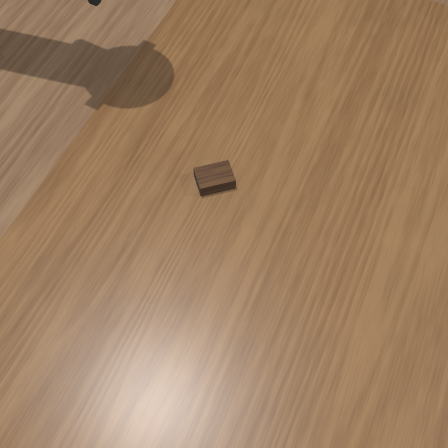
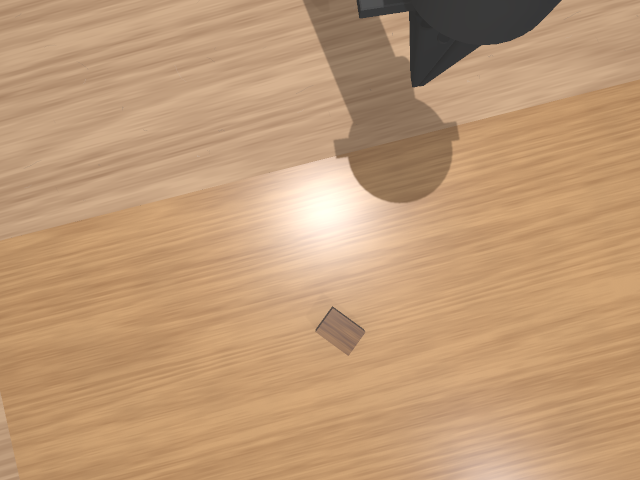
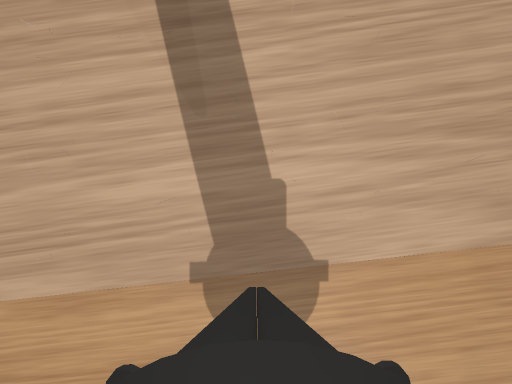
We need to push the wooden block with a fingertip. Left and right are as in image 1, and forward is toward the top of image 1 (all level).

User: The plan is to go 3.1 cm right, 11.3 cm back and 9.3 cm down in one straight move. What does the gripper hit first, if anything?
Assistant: The table
